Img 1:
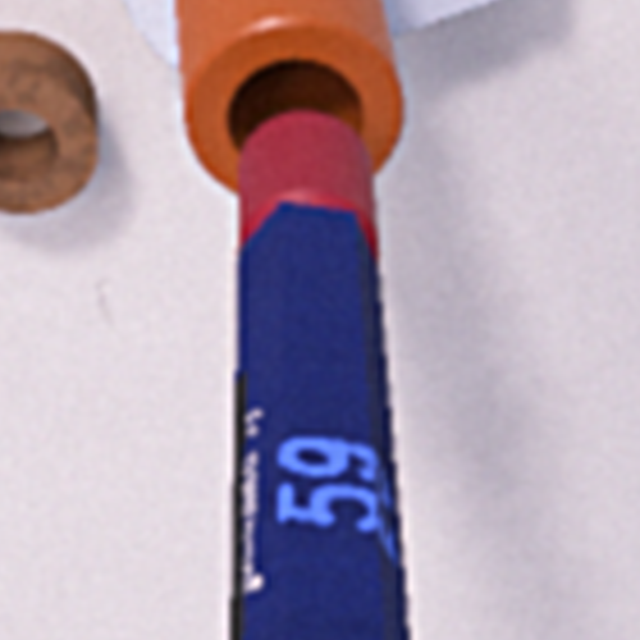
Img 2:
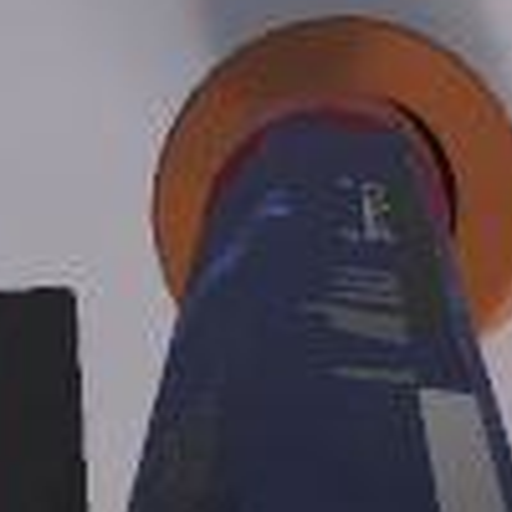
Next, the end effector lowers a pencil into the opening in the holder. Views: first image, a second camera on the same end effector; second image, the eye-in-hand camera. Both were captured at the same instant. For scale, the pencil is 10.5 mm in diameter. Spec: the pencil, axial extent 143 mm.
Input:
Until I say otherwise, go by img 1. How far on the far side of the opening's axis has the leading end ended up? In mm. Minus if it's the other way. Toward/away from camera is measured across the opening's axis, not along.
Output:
0.1
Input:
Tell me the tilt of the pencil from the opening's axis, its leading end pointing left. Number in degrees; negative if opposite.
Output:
-3.2
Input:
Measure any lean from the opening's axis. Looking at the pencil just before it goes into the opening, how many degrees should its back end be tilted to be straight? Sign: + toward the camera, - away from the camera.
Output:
-7.2°
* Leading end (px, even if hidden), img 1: (305,168)
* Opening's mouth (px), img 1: (295,119)
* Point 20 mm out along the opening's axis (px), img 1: (318,271)
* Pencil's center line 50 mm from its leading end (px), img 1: (319,566)
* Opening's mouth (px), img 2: (340,205)
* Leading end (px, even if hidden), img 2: (325,202)
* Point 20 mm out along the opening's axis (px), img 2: (309,199)
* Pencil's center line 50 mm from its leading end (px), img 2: (330,358)
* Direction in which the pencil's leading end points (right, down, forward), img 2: [-0.10, 0.08, 0.99]
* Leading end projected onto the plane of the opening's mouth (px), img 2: (334,204)
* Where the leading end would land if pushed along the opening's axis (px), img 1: (298,120)
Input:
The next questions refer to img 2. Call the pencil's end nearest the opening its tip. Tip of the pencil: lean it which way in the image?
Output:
Right
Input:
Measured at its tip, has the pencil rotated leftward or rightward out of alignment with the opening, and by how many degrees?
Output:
Leftward, 4.2°
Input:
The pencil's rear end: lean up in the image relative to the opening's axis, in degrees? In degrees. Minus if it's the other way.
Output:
-6.6
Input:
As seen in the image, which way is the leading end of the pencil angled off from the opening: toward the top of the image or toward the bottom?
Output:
top
